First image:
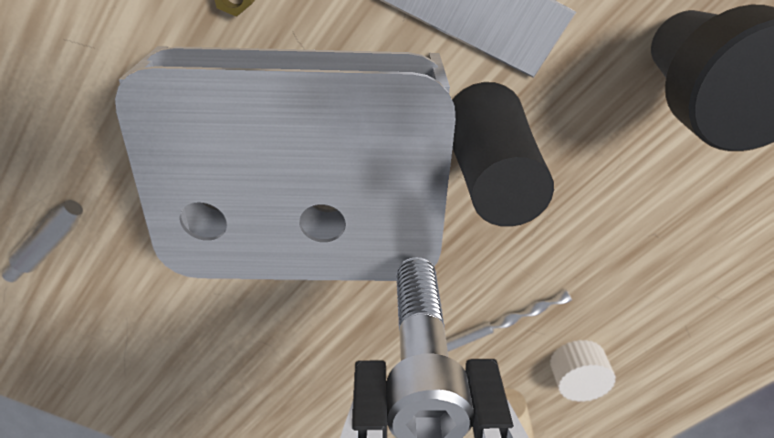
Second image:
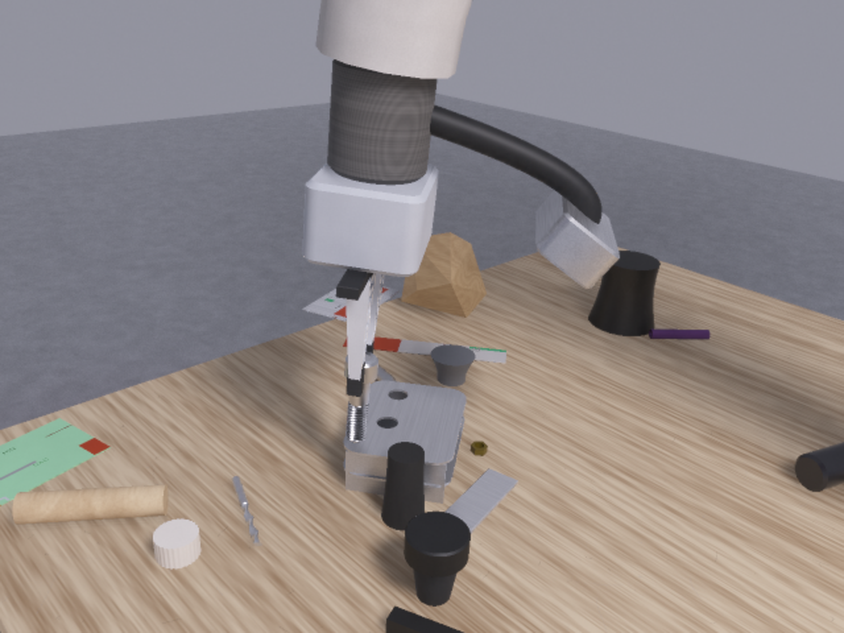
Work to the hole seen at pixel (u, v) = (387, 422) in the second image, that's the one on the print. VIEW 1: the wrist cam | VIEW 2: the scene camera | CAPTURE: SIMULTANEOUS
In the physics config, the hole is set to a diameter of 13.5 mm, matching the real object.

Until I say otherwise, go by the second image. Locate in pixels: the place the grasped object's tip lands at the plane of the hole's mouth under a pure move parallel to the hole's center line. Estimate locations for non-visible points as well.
(355, 444)

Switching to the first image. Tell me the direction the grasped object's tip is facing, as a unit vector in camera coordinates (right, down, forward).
[-0.01, -0.51, 0.86]

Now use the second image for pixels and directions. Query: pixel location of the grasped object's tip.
(355, 437)

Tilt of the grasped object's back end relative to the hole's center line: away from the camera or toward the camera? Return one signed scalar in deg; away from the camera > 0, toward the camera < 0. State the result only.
-0.6

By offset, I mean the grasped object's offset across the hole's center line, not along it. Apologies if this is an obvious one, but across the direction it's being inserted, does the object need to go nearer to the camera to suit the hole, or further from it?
further

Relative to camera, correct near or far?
Far

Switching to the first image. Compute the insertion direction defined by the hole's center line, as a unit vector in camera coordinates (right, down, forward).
[-0.01, -0.56, 0.83]

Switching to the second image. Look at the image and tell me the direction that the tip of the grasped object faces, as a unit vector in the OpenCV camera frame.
[-0.11, 0.90, 0.43]

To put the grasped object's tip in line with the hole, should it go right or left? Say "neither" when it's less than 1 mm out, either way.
right

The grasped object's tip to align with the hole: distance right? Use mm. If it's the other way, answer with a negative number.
19

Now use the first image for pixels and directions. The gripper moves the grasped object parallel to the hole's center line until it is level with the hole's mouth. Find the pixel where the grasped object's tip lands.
(414, 261)

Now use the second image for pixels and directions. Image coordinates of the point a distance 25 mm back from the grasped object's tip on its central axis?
(358, 400)

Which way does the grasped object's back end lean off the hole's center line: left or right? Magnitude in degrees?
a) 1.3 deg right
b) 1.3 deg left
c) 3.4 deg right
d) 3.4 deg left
c

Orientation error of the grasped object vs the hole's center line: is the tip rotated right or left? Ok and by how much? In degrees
left, 3.4 deg

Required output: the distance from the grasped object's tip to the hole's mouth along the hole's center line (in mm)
5 mm

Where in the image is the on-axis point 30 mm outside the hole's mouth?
(388, 380)

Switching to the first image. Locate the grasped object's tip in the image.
(415, 272)

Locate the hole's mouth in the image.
(322, 223)

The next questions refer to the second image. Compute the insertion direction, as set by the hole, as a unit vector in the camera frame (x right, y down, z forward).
[-0.05, 0.90, 0.43]

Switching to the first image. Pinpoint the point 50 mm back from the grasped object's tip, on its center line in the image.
(429, 412)
